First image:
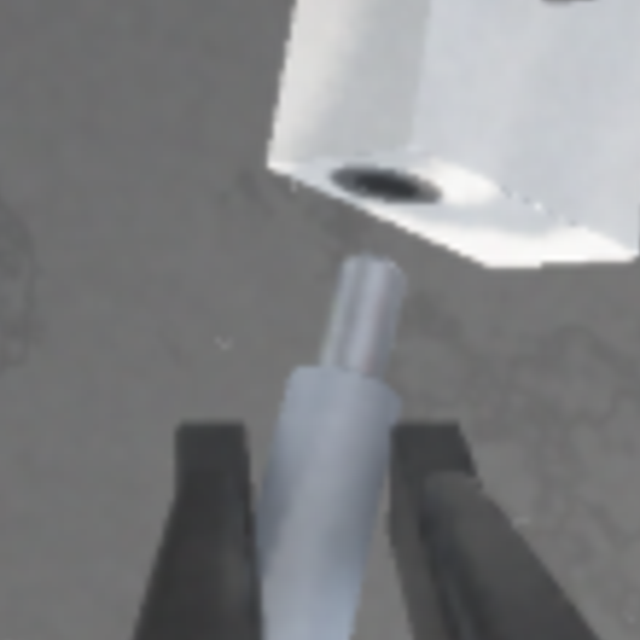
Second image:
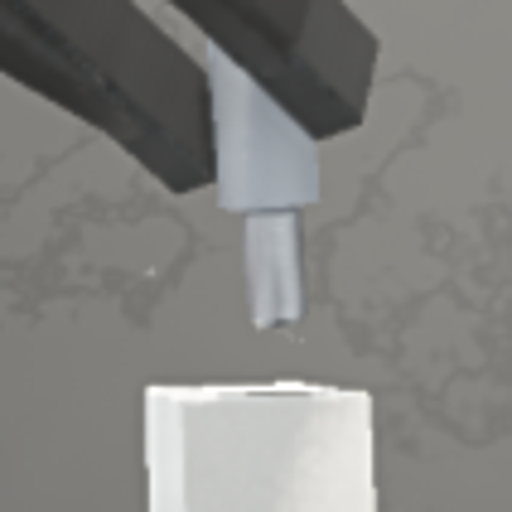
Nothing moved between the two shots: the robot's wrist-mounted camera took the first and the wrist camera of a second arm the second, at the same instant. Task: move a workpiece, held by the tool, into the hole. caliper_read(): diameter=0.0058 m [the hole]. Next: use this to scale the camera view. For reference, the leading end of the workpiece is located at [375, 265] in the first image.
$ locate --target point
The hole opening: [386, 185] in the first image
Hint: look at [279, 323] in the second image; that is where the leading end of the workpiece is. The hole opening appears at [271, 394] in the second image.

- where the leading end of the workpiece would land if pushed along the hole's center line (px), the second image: [282, 393]
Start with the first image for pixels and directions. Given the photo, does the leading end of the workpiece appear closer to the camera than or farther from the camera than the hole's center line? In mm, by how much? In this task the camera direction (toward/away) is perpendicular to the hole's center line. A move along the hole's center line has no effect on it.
farther, 2 mm
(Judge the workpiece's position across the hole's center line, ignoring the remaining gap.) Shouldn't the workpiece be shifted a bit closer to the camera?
Yes
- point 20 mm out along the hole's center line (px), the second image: [263, 171]
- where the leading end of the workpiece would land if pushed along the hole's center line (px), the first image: [386, 191]
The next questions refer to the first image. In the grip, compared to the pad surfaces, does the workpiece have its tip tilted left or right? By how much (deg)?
right, 16°
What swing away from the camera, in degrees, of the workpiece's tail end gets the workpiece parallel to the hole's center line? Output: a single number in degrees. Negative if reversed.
10
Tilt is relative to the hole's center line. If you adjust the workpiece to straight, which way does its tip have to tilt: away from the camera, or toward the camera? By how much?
Toward the camera, 10 degrees
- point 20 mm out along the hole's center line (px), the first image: [349, 429]
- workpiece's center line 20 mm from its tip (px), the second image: [262, 102]
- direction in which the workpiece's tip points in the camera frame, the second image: [0.08, 0.99, 0.11]
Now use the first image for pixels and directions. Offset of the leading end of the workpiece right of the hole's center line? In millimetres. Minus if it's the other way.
0
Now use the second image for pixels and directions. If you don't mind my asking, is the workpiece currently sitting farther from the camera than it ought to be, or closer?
farther
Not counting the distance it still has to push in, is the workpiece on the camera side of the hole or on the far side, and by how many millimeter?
On the far side, 1 mm.
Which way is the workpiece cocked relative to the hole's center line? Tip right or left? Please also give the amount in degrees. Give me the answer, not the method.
right, 2°
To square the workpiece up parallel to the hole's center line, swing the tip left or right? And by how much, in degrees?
left, 2°
